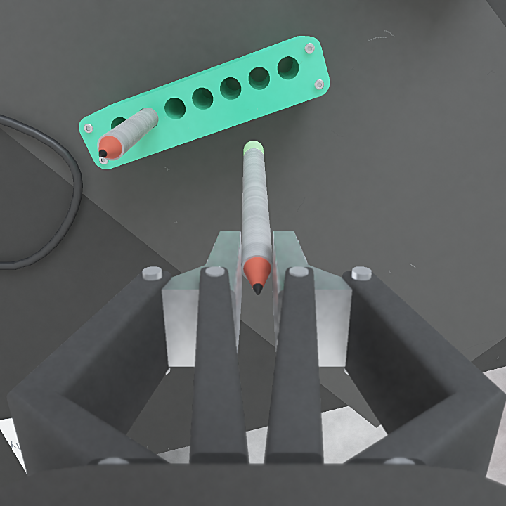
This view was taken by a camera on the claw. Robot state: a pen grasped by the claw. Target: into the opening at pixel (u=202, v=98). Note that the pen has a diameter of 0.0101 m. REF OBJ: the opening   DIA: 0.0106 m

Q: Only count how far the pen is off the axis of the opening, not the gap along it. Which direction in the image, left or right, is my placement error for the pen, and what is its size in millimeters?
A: Right, 25 mm

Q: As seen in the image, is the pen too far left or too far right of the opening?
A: Too far right

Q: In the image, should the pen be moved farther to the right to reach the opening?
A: No

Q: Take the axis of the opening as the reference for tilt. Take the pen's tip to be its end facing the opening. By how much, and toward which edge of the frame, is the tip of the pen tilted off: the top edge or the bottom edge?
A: 6.4° toward the top edge

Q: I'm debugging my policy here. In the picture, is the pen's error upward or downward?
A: Downward

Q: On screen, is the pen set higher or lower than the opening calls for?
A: lower

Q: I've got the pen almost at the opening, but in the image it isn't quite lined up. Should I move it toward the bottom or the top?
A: top
